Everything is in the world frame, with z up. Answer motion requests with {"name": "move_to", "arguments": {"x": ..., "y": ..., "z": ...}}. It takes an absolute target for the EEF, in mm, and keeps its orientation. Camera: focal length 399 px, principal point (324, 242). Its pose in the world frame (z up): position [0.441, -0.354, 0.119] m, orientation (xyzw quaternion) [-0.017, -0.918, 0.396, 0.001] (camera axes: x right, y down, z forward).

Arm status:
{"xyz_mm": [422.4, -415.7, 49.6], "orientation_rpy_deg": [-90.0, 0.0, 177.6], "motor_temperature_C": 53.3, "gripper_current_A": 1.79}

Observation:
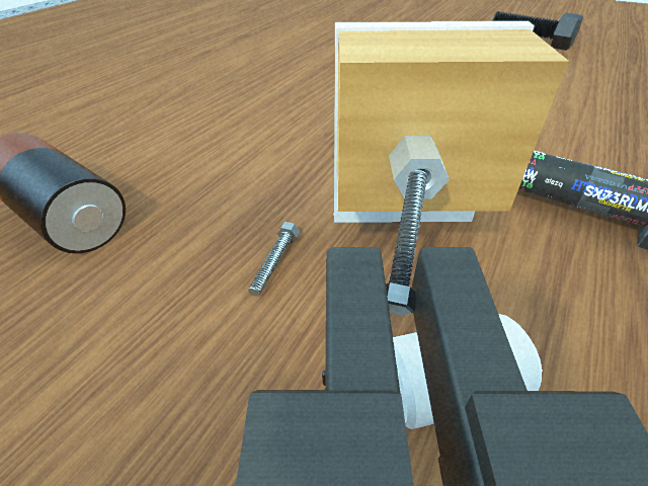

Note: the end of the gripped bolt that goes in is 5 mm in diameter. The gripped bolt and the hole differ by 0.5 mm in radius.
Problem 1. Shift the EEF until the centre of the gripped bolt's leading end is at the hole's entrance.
{"name": "move_to", "arguments": {"x": 418.7, "y": -423.8, "z": 42.4}}
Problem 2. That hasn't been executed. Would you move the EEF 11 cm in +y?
{"name": "move_to", "arguments": {"x": 422.4, "y": -305.7, "z": 49.6}}
